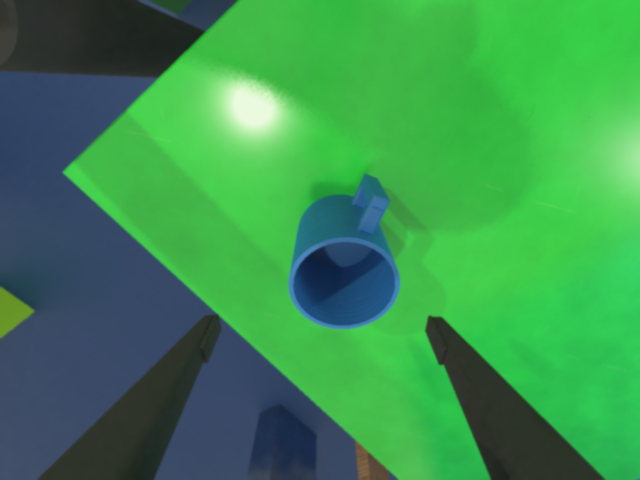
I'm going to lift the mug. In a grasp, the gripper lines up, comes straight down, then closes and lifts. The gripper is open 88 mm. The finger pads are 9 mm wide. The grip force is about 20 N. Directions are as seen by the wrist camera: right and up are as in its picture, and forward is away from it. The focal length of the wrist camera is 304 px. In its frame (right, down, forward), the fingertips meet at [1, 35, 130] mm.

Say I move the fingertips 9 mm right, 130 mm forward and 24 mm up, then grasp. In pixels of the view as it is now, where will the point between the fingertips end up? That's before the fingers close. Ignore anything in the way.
[332, 252]

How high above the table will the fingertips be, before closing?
45 mm

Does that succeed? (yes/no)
no
